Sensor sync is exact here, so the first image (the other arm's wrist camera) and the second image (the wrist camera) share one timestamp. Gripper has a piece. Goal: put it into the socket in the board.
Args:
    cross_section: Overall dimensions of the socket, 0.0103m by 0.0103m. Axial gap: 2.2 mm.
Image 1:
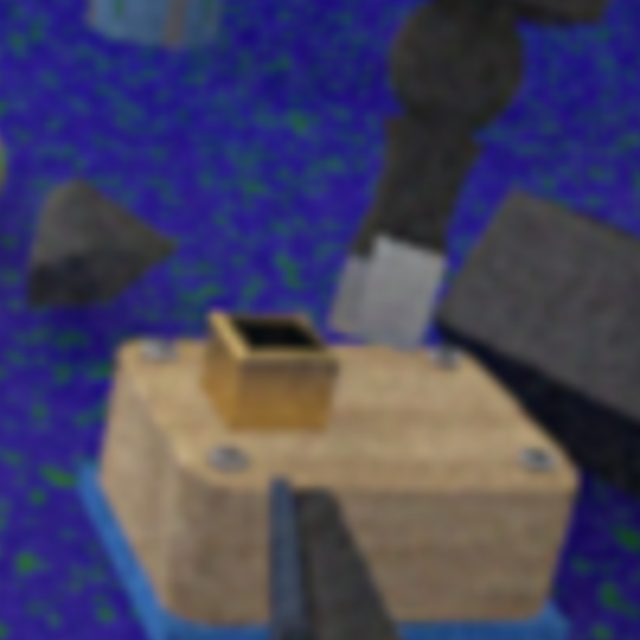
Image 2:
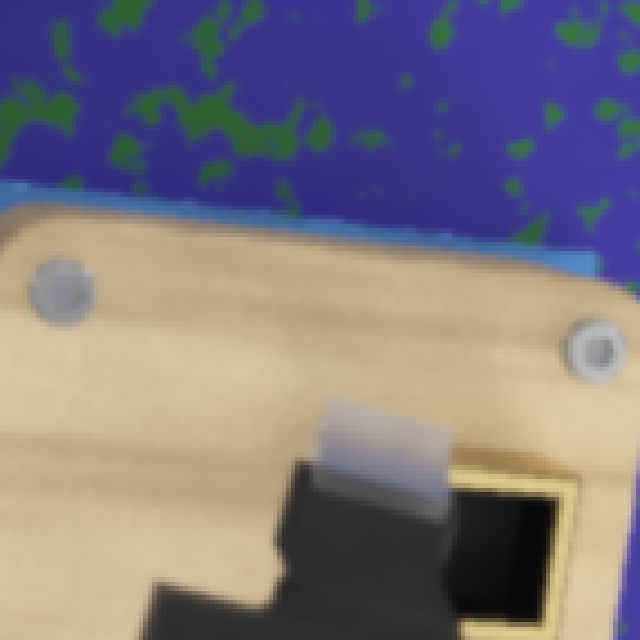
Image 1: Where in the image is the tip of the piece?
[371, 341]

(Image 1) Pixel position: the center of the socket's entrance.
[275, 334]

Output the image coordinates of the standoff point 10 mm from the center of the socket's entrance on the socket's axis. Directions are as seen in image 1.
[289, 262]

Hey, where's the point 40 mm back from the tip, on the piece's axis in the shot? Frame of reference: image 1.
[465, 34]

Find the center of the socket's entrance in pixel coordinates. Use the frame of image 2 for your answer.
[488, 556]

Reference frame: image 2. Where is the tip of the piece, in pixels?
[372, 466]

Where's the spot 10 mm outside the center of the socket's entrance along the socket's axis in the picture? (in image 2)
[528, 586]

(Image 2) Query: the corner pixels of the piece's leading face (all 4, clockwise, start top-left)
[330, 397], [447, 429], [413, 534], [299, 503]

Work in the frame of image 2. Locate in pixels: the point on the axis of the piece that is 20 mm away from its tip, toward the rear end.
[361, 592]

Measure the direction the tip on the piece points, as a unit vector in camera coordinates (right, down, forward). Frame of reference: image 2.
[0.03, -0.45, 0.89]

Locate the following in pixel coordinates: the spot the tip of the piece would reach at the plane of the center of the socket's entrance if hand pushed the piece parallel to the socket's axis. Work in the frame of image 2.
[365, 461]

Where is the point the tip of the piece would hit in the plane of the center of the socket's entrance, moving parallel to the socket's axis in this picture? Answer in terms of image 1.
[367, 357]

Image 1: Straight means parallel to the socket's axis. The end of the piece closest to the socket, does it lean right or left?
It leans left.

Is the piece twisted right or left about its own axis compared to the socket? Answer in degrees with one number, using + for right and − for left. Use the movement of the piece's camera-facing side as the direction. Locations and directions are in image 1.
-7

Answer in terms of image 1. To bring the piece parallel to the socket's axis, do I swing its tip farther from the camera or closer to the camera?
Farther

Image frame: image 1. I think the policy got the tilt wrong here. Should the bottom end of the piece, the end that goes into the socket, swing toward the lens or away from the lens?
away

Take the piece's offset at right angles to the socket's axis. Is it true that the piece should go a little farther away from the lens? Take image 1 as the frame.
Yes

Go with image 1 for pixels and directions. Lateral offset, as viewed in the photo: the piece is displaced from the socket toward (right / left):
Right

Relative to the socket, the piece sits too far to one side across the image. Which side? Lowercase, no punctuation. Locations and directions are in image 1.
right
